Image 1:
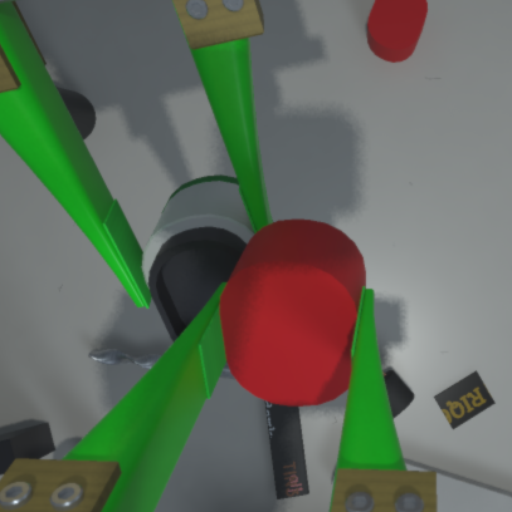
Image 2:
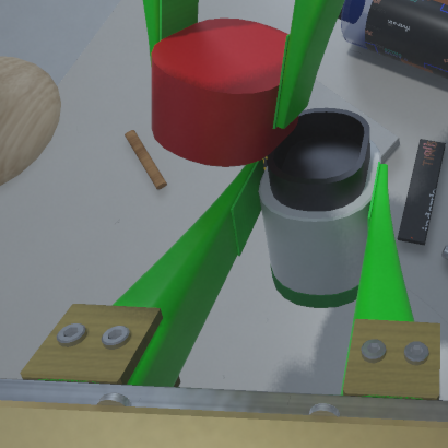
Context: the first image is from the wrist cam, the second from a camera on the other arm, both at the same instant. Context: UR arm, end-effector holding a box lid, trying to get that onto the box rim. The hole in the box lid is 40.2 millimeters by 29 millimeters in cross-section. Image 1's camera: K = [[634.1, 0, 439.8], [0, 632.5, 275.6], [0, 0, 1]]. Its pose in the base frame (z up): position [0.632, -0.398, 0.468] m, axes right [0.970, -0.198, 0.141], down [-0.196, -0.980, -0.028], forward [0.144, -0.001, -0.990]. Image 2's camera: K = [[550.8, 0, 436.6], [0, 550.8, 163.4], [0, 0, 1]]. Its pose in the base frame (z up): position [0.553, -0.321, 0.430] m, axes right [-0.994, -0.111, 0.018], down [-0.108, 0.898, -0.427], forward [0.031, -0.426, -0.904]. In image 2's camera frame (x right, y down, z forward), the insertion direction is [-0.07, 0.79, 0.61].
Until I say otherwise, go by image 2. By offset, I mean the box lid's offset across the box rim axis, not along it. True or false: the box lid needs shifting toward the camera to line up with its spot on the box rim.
True
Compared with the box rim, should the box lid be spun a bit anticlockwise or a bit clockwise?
anticlockwise
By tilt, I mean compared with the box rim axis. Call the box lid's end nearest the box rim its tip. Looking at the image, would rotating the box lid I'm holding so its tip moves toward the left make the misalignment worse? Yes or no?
Yes
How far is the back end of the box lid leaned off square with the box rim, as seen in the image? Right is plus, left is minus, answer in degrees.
13°
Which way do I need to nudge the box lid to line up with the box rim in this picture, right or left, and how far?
Right, 25 mm
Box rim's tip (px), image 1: (211, 304)
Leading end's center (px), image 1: (306, 290)
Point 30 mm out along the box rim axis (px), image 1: (198, 362)
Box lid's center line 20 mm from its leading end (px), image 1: (292, 332)
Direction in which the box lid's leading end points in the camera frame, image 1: [-0.01, -0.51, 0.86]
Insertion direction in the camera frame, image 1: [-0.22, -0.43, 0.88]
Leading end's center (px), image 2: (230, 121)
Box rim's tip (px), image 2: (320, 142)
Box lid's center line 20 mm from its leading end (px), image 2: (235, 61)
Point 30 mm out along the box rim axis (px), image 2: (314, 50)
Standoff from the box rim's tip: 0.4 cm
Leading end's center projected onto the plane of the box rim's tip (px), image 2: (232, 134)
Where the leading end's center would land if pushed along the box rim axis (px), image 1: (305, 283)
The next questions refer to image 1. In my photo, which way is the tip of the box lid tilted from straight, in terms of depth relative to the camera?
Toward the camera
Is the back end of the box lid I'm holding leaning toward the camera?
No.
